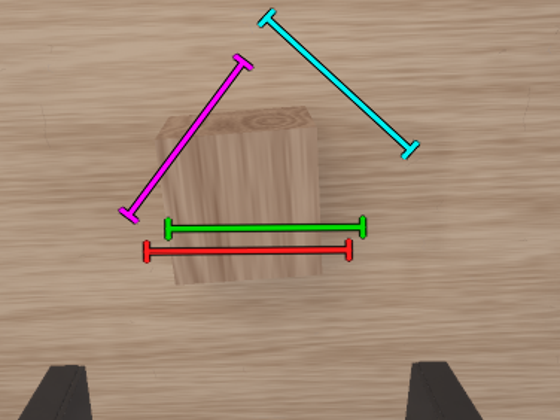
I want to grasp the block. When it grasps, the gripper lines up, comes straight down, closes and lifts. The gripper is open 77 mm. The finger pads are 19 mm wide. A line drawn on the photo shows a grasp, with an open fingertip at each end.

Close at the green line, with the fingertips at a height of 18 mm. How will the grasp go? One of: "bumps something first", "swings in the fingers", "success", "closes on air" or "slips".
success
